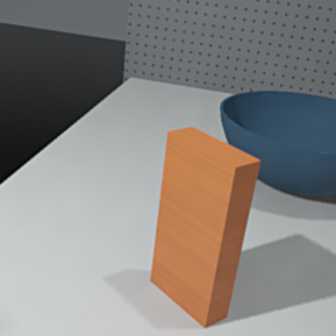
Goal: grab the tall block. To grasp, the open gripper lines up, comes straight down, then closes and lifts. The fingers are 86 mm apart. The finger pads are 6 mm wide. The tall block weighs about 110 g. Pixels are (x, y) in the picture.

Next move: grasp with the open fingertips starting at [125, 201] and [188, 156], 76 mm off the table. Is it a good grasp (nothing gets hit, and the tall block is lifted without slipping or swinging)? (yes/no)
no
